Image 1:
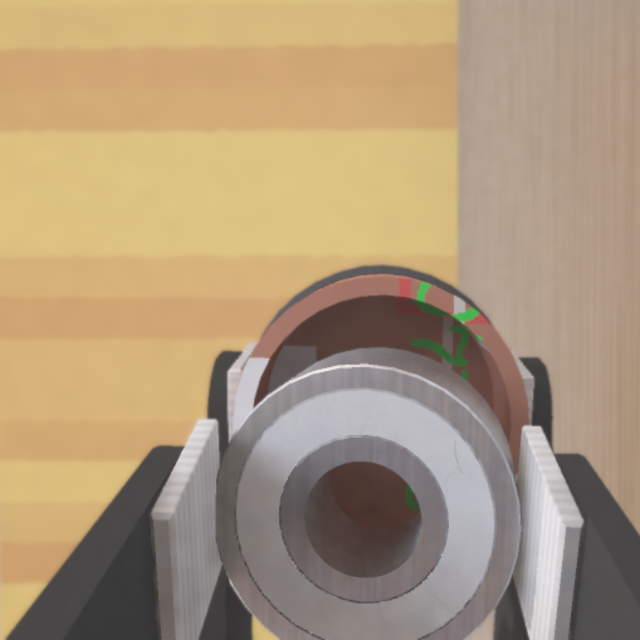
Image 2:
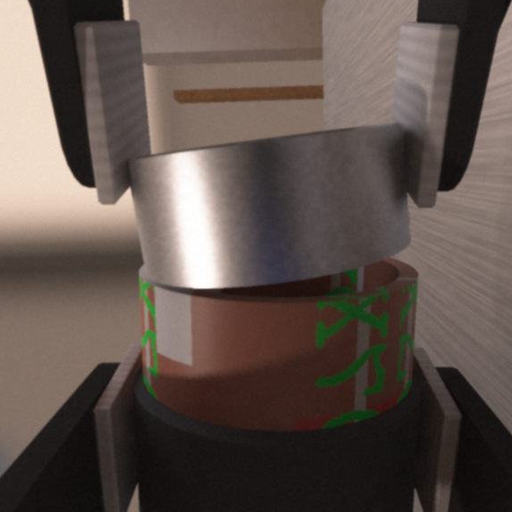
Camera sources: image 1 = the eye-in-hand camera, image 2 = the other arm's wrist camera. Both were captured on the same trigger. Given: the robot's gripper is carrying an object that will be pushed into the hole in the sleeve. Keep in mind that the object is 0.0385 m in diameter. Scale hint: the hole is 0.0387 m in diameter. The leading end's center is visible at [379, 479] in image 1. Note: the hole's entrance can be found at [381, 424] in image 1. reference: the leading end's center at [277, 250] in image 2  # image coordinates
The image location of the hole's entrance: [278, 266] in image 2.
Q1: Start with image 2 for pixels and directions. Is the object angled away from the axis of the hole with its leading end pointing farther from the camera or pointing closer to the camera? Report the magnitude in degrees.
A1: Farther, 1.0°
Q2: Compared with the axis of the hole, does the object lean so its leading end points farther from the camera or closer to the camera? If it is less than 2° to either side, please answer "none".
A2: none
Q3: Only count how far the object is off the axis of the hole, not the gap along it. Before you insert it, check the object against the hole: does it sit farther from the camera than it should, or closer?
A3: Closer
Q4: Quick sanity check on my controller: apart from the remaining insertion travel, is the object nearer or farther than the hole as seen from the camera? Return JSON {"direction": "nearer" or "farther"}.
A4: {"direction": "nearer"}
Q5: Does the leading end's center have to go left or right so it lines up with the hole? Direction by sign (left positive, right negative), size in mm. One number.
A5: 0
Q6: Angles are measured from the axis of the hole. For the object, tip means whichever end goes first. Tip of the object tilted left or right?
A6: Right
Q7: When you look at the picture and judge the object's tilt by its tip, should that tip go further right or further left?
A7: The tip should go further left.
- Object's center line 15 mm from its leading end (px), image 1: [363, 516]
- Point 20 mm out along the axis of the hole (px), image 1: [383, 460]
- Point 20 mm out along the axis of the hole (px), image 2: [279, 140]
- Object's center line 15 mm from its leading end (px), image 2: [264, 148]
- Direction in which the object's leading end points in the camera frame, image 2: [0.13, 0.97, 0.20]
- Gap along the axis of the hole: 4 mm
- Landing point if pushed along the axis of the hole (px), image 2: [277, 276]
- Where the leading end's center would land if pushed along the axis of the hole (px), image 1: [379, 472]
